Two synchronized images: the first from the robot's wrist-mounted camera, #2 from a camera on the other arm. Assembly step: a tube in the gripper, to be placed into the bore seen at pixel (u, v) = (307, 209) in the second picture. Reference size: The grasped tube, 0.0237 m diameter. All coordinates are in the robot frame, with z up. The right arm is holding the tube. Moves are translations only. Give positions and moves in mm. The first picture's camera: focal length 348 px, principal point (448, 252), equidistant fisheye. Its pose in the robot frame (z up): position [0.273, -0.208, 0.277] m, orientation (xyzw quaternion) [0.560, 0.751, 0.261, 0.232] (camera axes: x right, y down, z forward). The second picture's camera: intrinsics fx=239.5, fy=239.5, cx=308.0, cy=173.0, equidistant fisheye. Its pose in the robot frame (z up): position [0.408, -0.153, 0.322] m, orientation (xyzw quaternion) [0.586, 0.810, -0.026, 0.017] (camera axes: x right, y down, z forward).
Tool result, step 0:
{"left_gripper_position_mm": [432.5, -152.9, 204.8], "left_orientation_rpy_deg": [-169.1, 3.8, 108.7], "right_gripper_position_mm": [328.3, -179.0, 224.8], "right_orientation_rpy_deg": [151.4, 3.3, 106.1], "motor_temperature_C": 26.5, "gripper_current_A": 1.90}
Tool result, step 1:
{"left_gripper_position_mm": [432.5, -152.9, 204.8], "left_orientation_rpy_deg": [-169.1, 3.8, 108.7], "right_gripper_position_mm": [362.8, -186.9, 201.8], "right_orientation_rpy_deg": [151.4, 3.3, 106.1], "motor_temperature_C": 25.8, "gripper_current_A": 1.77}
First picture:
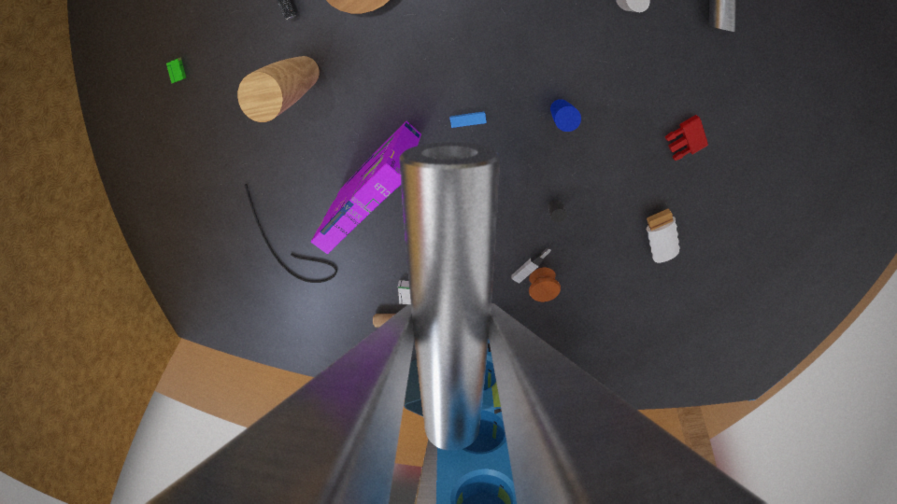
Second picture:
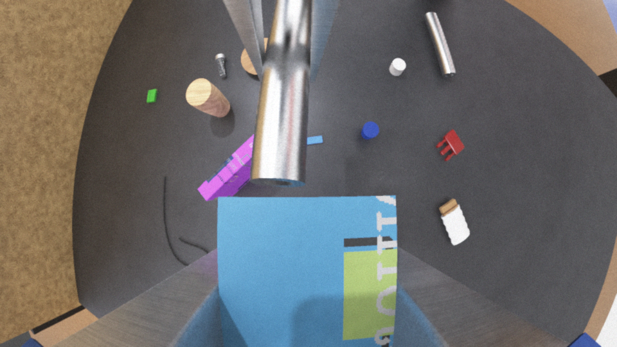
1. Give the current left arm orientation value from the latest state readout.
[-169.1, 3.8, 108.7]
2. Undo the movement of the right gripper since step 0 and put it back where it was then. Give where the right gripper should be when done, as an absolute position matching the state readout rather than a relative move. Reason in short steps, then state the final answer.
Now at [362.8, -186.9, 201.8]
Move by [-34.5, 7.9, 23.0]
x: 362.8 - 34.5 = 328.3
y: -186.9 + 7.9 = -179.0
z: 201.8 + 23.0 = 224.8
Answer: [328.3, -179.0, 224.8]
